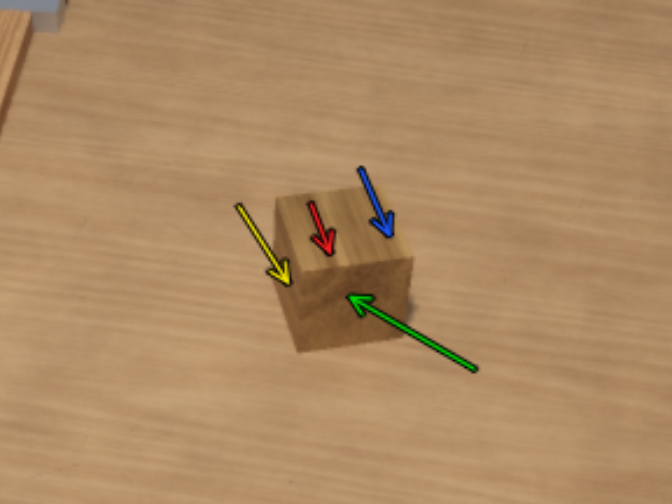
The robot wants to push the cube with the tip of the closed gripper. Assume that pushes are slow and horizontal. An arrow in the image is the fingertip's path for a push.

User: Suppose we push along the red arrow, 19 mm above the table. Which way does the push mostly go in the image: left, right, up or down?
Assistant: down

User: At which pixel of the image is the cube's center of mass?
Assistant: (339, 268)

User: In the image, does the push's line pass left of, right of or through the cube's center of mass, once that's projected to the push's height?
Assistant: Through it

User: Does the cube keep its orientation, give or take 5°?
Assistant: Yes.
